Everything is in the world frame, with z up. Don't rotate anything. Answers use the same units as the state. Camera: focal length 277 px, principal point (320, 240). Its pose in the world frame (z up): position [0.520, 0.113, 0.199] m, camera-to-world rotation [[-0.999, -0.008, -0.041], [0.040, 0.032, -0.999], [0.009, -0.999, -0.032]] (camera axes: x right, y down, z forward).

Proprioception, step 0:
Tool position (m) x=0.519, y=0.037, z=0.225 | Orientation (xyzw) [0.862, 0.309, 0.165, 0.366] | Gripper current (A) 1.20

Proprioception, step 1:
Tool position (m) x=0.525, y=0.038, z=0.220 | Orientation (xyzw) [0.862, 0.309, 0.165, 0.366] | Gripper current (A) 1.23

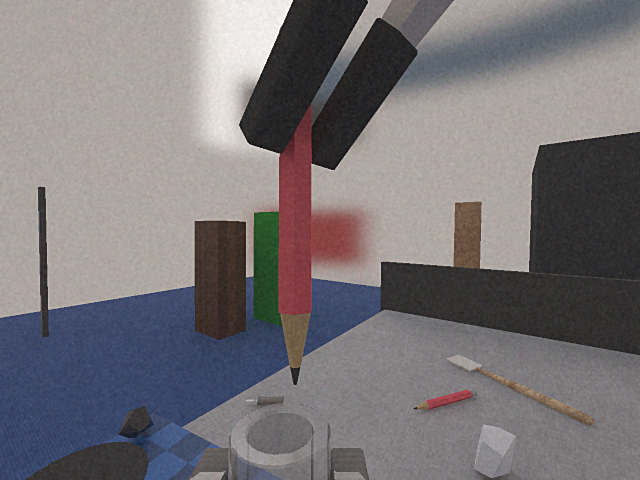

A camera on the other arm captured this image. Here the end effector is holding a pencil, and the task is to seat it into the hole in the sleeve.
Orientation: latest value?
[0.862, 0.309, 0.165, 0.366]
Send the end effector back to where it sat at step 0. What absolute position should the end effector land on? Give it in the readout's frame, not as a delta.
x=0.519, y=0.037, z=0.225
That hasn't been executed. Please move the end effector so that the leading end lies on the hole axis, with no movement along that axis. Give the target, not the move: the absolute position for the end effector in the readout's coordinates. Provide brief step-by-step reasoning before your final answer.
Now at x=0.525, y=0.038, z=0.220
Move by x=0.003, y=0.004, z=0.000
x: 0.525 + 0.003 = 0.528
y: 0.038 + 0.004 = 0.042
z: 0.220 + 0.000 = 0.220
So: x=0.528, y=0.042, z=0.220
